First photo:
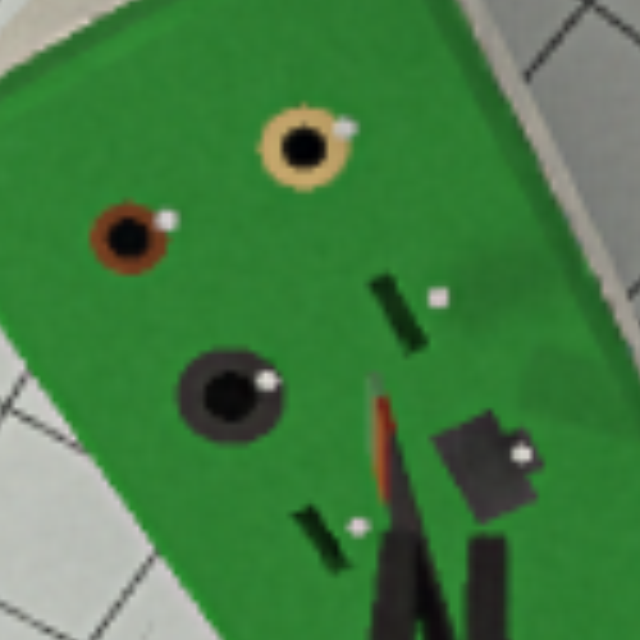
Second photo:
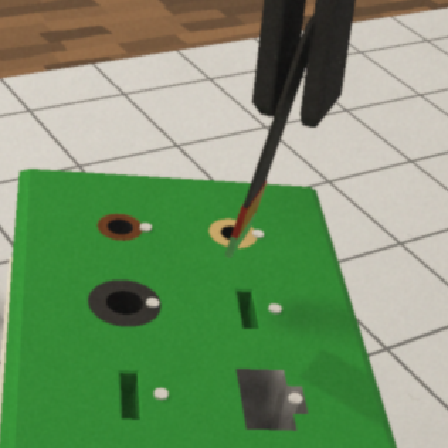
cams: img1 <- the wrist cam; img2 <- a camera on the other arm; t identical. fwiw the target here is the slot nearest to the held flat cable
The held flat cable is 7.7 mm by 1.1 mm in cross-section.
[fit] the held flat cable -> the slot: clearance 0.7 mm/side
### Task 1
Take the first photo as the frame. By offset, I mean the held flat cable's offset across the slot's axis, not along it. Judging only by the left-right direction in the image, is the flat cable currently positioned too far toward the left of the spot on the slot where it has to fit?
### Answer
Yes
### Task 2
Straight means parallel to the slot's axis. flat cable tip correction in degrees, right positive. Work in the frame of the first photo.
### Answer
8
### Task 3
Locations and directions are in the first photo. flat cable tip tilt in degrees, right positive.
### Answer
-8
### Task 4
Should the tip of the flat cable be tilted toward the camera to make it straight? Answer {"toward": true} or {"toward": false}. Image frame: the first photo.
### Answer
{"toward": false}
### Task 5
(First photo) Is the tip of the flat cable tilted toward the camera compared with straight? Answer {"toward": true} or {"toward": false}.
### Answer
{"toward": true}
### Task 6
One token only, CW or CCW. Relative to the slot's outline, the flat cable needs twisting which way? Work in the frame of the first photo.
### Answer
CCW
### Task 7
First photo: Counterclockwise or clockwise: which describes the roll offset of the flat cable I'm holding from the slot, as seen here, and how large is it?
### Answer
Clockwise, 28°.
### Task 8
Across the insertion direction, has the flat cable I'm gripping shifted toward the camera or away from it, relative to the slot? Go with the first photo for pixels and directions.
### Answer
It has shifted away from the camera.
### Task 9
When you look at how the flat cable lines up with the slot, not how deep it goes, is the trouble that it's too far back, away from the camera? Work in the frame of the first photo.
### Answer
Yes
